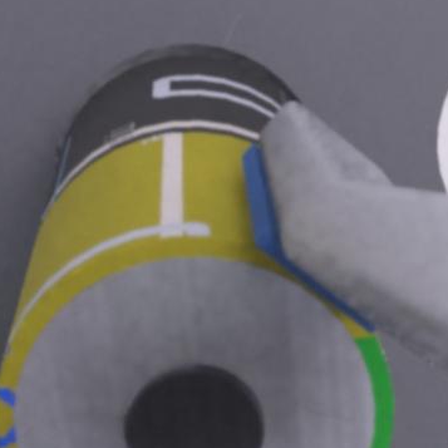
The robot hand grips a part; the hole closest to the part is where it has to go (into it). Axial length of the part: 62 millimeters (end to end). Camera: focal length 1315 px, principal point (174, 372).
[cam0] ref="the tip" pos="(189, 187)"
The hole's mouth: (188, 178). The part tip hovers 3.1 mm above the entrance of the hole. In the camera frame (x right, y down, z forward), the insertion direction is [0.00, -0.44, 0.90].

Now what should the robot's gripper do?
It's lined up and straight, so push it straight in.
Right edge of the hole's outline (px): (322, 174)
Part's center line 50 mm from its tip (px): (192, 366)
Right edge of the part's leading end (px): (322, 183)
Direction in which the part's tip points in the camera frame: [0.00, -0.45, 0.89]
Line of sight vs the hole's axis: 18 degrees
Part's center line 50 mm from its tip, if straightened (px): (194, 362)
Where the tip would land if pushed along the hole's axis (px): (188, 180)
